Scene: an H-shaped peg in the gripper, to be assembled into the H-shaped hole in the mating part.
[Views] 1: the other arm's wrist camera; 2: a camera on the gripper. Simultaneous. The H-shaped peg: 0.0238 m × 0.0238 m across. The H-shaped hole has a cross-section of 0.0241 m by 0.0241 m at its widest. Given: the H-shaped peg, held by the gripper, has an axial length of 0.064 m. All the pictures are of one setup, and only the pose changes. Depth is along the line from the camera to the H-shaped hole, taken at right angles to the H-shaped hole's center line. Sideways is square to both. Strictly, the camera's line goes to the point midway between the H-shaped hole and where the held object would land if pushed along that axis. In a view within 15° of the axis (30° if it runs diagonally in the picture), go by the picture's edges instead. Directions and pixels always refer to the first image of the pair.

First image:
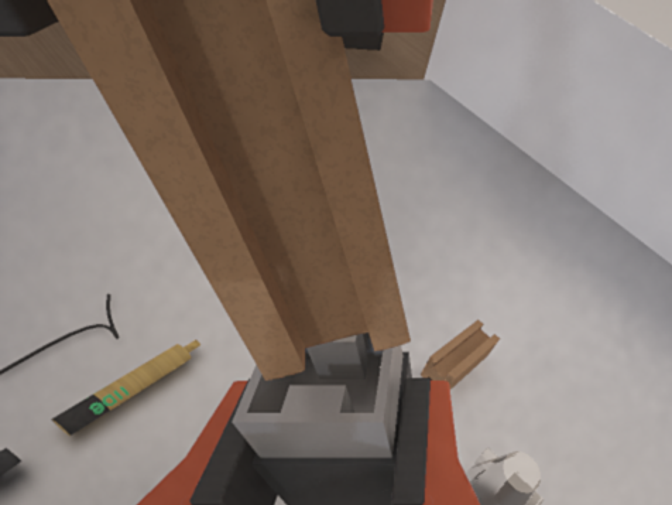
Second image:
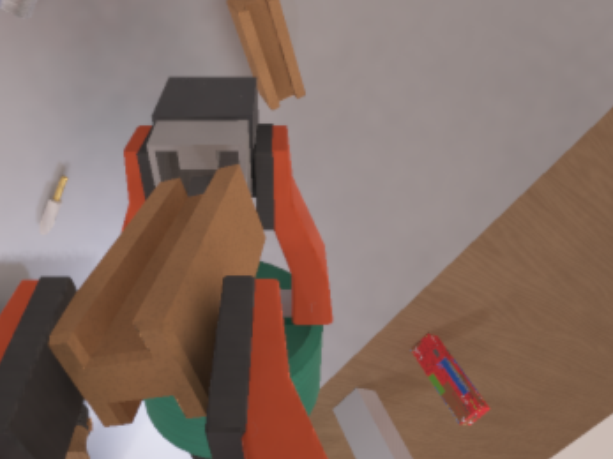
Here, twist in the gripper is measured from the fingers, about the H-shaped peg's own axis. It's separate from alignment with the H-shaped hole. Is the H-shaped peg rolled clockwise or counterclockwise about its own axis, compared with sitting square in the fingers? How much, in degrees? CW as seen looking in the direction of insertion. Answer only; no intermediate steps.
counterclockwise, 16.2°
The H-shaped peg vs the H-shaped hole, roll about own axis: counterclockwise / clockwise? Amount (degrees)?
counterclockwise, 16.7°
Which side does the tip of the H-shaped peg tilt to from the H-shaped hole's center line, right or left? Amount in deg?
right, 2.1°
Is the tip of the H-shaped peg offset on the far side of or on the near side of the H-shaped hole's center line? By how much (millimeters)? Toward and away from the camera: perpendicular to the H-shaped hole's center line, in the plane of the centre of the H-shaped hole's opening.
near side, 2 mm
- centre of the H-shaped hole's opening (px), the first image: (323, 362)

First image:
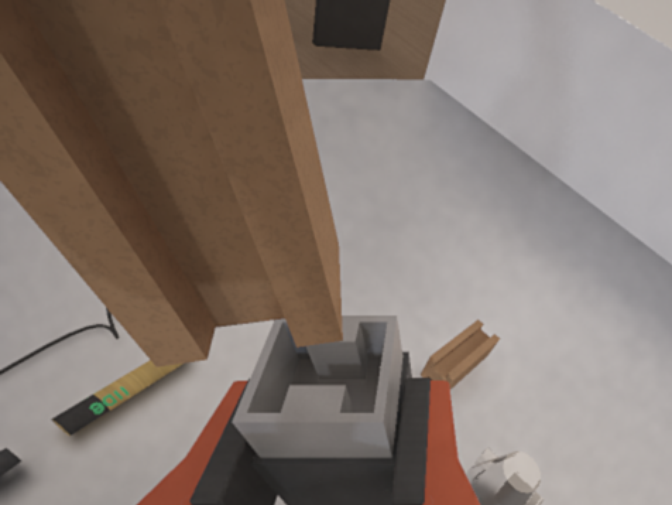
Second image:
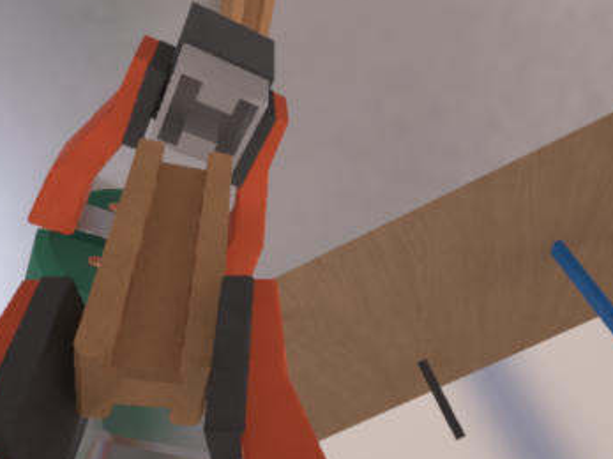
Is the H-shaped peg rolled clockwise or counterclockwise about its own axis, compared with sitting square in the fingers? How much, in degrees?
clockwise, 14.9°
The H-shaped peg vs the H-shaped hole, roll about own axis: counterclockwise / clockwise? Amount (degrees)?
counterclockwise, 12.1°
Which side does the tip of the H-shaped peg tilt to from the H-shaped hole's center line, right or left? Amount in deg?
left, 1.3°
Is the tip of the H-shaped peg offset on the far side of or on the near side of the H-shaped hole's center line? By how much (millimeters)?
near side, 4 mm
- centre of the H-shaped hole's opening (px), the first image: (323, 362)

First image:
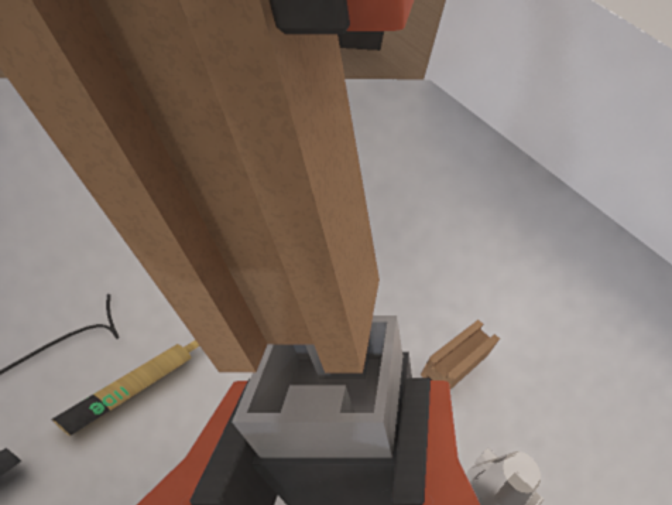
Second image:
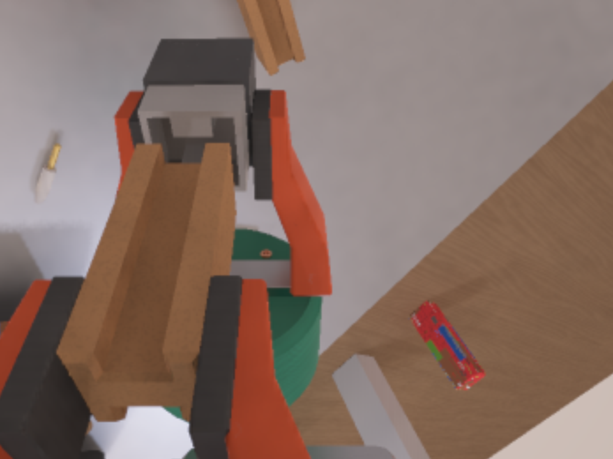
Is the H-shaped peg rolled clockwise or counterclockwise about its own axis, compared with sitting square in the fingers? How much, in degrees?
0.0°
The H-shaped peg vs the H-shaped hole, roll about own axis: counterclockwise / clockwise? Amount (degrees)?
0.0°
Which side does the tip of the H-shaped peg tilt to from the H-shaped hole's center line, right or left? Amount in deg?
0.0°
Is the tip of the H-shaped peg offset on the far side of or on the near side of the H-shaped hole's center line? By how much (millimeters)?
0 mm
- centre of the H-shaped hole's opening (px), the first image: (323, 362)

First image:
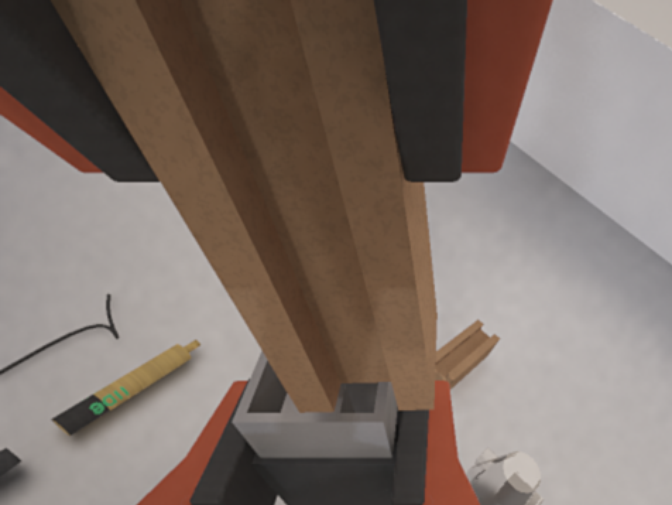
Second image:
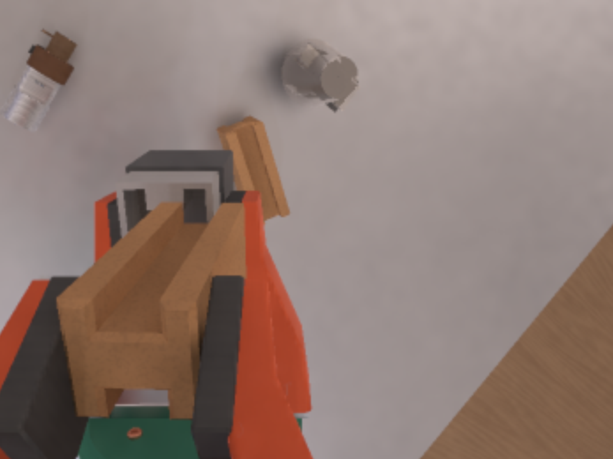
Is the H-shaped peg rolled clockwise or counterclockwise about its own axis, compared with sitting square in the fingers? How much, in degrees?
0.0°
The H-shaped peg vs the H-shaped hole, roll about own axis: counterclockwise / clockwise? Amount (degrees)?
0.0°
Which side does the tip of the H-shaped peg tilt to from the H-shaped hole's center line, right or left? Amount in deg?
right, 2.2°
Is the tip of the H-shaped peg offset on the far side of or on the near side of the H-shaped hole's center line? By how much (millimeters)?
near side, 7 mm
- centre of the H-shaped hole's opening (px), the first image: (323, 362)
